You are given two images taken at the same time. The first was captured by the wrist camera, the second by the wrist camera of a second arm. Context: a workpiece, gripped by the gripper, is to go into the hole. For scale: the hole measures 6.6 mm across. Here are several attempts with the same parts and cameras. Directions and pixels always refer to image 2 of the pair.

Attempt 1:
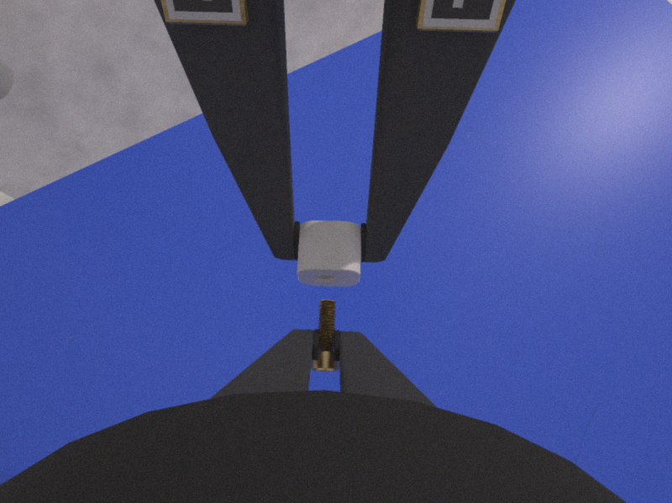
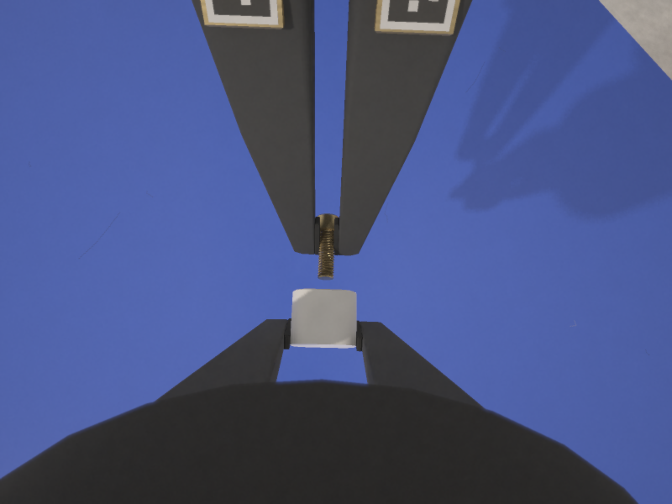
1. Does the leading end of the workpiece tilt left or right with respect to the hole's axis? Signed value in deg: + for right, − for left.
-0.2

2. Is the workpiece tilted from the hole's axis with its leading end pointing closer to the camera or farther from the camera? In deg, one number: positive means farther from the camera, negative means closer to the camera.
0.0

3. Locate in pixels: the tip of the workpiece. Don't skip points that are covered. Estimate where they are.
(325, 278)

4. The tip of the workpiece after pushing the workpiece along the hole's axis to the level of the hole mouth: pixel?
(325, 297)

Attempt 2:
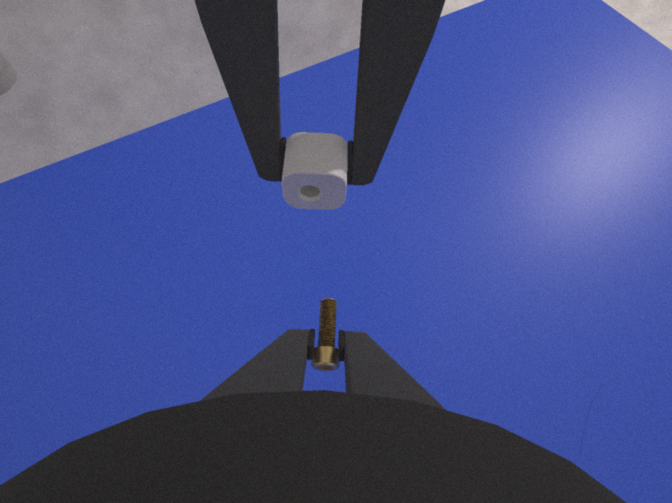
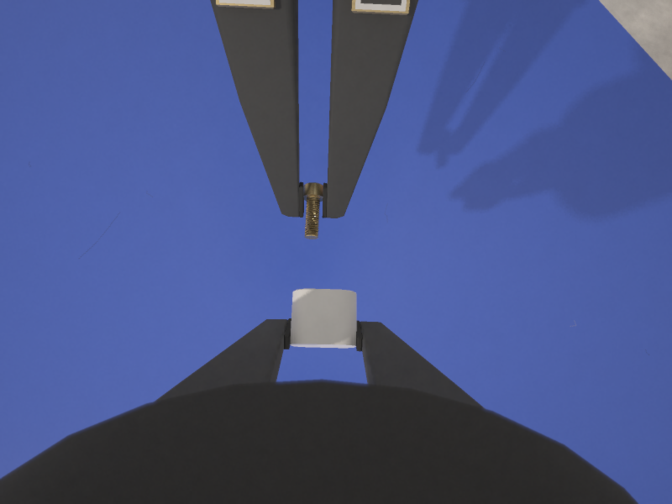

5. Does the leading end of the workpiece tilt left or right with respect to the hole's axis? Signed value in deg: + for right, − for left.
-0.5

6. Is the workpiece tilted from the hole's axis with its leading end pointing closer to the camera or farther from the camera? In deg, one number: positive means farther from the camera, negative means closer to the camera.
2.0

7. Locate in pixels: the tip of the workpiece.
(311, 237)

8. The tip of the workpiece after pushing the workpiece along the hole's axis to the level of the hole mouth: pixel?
(308, 305)
